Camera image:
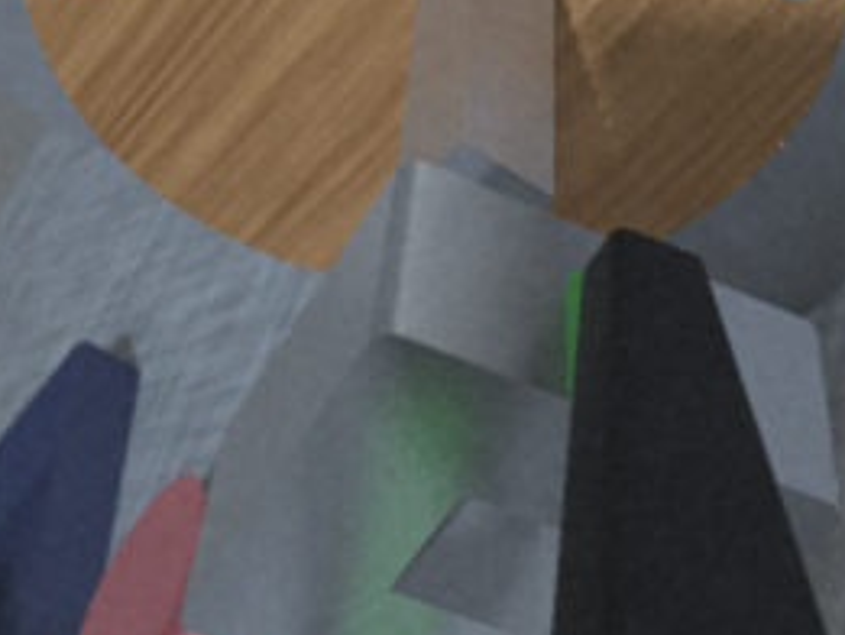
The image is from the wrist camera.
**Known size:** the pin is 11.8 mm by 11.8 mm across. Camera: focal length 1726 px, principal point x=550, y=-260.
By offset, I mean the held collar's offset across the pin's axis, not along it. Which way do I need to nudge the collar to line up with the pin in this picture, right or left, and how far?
Left, 4 mm
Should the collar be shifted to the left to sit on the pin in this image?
Yes
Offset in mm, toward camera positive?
5 mm
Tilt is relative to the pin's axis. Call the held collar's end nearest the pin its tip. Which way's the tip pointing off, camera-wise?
Toward the camera.
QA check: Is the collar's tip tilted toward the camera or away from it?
The tip is tilted 3° toward the camera.
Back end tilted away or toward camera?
away
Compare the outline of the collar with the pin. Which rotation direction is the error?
Counterclockwise
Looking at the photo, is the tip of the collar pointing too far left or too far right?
It's pointing too far right.
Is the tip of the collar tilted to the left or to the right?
The tip is tilted to the right.
